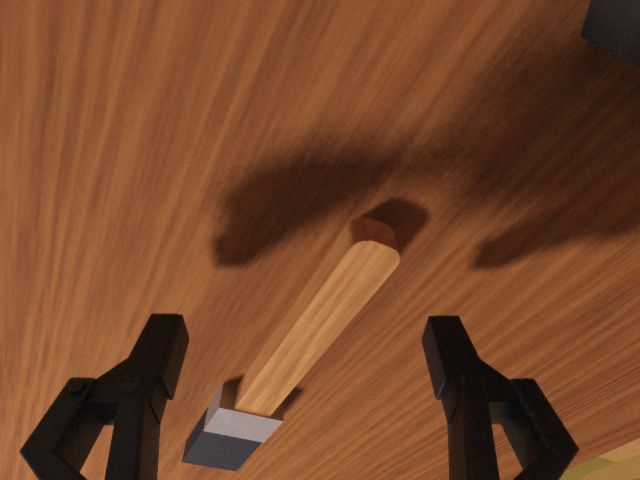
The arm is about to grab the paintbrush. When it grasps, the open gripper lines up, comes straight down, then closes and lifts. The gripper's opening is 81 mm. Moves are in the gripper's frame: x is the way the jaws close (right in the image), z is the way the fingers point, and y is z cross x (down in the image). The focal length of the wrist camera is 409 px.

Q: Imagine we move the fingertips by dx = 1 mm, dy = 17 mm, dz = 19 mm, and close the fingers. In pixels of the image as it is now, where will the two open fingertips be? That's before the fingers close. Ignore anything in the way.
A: (206, 314) and (408, 315)

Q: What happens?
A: It's held firmly, and lifts cleanly.

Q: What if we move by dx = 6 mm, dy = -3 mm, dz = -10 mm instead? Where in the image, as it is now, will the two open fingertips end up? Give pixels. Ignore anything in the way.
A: (196, 345) and (451, 346)

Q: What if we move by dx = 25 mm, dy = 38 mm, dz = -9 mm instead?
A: (265, 408) and (474, 408)

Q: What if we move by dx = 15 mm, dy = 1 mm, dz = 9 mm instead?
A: (236, 307) and (460, 308)

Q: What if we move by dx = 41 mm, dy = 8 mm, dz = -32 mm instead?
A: (308, 434) and (579, 433)
